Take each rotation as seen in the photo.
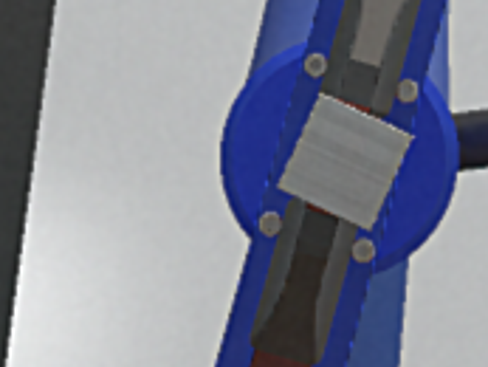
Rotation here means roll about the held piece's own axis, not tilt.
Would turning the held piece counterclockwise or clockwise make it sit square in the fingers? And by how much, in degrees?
counterclockwise, 9°
